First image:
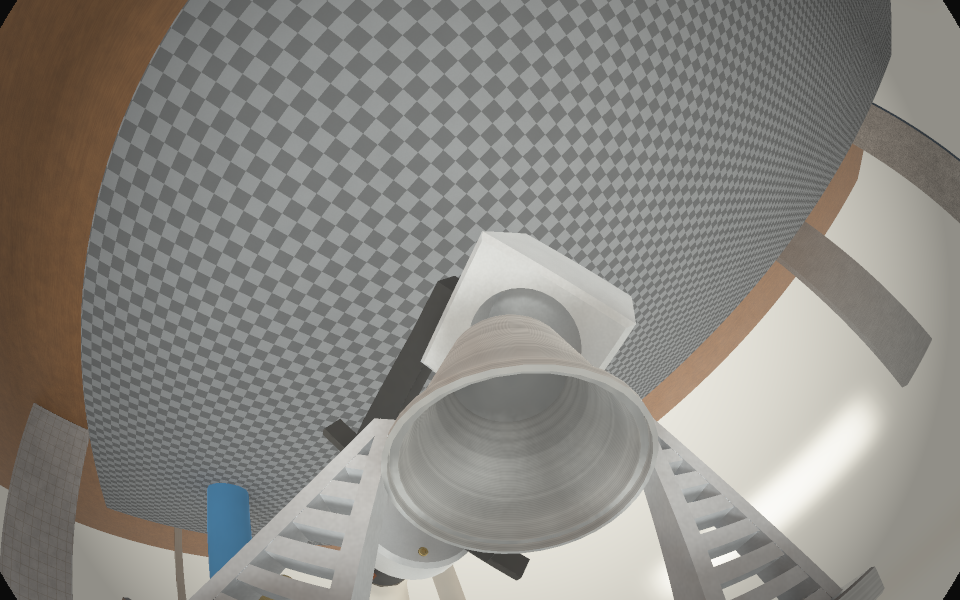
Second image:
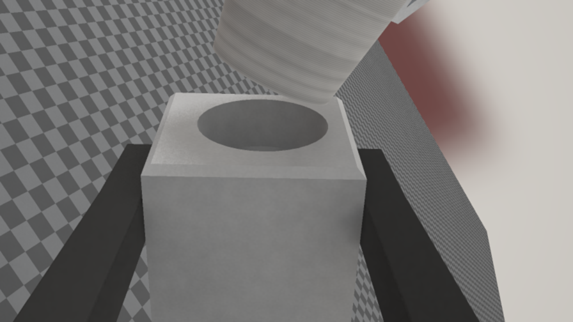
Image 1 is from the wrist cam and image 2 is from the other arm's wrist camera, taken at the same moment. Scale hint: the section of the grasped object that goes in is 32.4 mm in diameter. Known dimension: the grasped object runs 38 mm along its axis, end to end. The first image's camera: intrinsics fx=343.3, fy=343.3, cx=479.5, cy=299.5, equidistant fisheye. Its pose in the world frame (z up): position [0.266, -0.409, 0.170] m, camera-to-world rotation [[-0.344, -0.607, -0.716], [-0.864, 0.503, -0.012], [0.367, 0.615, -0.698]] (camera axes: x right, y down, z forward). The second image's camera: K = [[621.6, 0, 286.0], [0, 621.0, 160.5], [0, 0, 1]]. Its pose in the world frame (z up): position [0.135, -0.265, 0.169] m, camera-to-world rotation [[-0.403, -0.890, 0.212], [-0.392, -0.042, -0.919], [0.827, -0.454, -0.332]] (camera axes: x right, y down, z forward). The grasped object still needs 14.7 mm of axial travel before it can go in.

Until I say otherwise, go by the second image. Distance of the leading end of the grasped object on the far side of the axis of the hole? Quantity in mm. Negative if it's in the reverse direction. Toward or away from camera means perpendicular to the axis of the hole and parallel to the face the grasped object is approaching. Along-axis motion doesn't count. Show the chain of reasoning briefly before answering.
The second image: leading end at [271, 73], hole at [263, 122]
The first image: leading end at [508, 373], hole at [522, 346]
Let g be the gap along the axis, d the offset away from the second image's camera, and s the offset to the right in the second image
s ≈ 1.9 mm
In the second image it looks 12.7 mm out along the axis: 0.92 g + 0.4 d = 12.7
In the first image it looks 7.3 mm out along the axis: 0.4 g - 0.9 d - 0.18 s = 7.3
Solving: g = 14.7 mm, d = -2.0 mm
Final answer: -2.0
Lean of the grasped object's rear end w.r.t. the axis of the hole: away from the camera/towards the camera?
away
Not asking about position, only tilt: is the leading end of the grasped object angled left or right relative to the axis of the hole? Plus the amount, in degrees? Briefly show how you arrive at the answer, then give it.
Leading end at [271, 73]
10 mm back along its center line: [289, 37]
If it were straight, that would be at [272, 34]
The difference has a component of 16.4 px right
At about 4.04 px/mm, that's 16.4 / 4.04 = 4.1 mm
Its rear end leans asin(4.1 / 10) = 24° that way, so its leading end points left
Final answer: 24 degrees left
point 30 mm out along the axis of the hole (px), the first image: [482, 386]
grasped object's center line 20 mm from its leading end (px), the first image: [515, 421]
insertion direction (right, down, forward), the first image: [0.40, -0.17, 0.90]
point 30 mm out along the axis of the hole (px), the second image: [265, 10]
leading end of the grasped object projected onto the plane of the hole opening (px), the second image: [270, 126]
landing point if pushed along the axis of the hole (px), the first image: [524, 355]
